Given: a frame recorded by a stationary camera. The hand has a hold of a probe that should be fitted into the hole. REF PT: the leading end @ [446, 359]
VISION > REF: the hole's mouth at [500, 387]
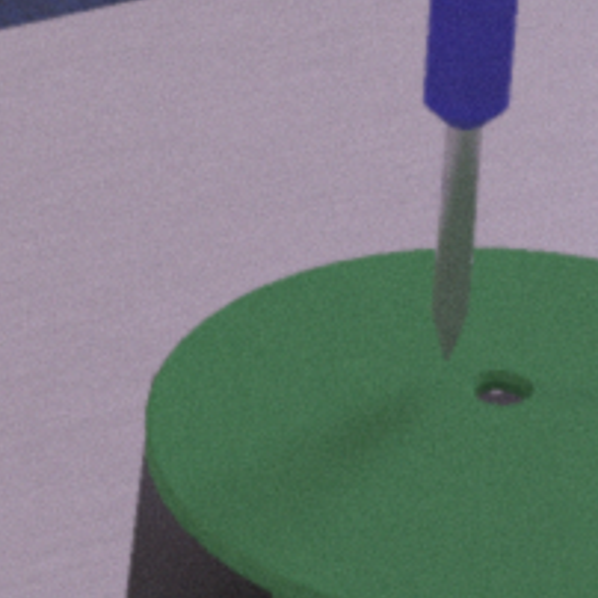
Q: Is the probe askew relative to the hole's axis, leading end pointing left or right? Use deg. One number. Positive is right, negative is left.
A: 0

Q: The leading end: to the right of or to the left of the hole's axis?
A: left

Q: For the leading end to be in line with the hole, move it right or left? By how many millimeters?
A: 5.5 mm right

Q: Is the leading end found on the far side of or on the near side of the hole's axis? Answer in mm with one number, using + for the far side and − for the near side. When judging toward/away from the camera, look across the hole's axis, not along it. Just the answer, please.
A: 0.8
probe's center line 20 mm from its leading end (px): [460, 179]
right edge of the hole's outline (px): [525, 389]
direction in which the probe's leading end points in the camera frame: [-0.02, 0.82, 0.57]
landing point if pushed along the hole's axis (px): [444, 378]
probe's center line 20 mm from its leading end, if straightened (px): [460, 179]
